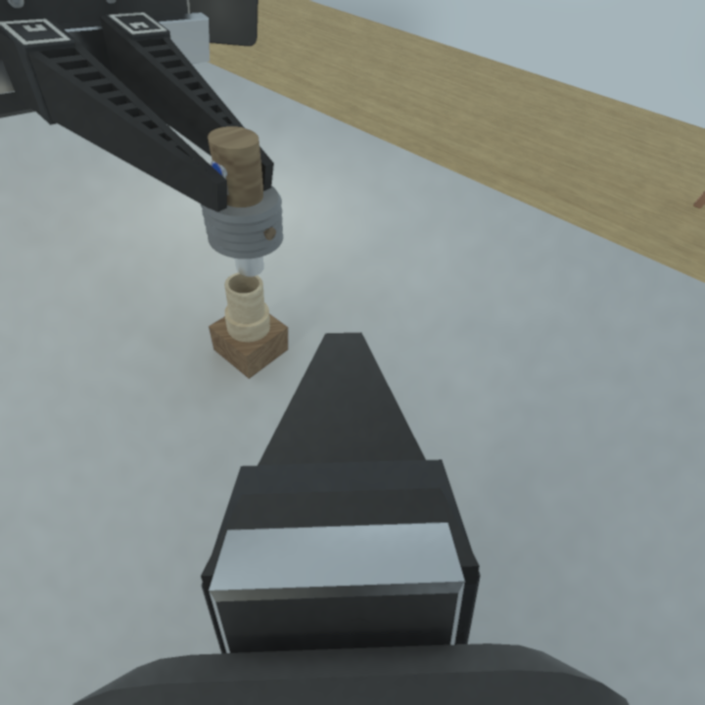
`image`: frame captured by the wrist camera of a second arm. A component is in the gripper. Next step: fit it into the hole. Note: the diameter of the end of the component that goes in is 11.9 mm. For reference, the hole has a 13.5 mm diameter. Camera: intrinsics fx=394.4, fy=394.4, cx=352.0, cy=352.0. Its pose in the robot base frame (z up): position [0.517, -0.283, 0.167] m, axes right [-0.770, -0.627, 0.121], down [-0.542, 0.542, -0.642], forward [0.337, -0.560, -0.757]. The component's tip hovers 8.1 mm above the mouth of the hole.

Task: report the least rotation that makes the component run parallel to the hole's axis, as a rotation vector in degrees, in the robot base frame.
[2, 0, 0]
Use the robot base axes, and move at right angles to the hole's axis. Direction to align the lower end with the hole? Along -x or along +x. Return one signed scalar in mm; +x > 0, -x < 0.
1.9
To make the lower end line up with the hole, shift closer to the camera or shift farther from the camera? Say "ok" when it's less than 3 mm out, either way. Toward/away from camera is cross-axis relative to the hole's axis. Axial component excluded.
ok
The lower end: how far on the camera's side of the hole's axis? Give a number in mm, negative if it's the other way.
-0.2
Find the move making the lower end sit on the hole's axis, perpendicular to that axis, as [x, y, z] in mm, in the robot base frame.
[1.9, 2.8, 0.0]
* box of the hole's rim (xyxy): [228, 273, 259, 293]
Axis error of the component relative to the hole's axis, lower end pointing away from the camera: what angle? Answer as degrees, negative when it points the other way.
1
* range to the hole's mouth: 18.7 cm
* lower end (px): (250, 268)
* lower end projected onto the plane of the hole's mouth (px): (251, 282)
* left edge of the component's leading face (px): (236, 269)
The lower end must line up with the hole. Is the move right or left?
left
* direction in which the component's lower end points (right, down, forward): [-0.10, 0.62, 0.77]
